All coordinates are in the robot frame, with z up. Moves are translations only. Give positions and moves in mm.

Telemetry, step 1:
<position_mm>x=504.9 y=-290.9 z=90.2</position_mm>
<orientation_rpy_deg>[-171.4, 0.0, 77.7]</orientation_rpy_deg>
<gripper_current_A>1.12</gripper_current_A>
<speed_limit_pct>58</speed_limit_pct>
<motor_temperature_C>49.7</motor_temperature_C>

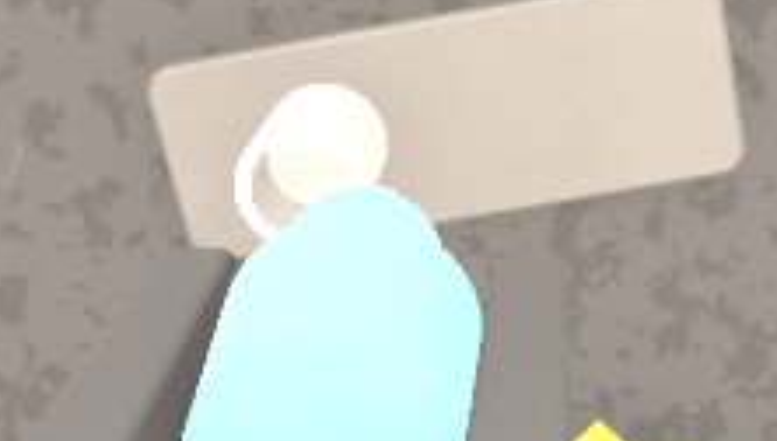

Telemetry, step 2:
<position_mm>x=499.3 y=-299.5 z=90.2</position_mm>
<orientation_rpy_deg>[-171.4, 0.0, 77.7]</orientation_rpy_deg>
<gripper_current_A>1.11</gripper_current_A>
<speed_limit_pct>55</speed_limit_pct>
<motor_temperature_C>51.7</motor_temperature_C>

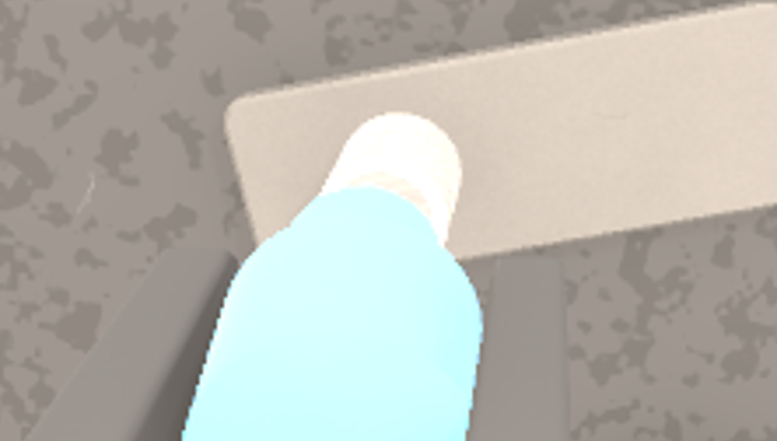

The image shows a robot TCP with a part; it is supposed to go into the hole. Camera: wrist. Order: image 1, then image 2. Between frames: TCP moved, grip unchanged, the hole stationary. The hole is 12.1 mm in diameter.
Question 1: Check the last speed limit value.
55%
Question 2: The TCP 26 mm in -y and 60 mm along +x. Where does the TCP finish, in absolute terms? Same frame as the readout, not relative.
x=559.3 y=-325.5 z=90.2
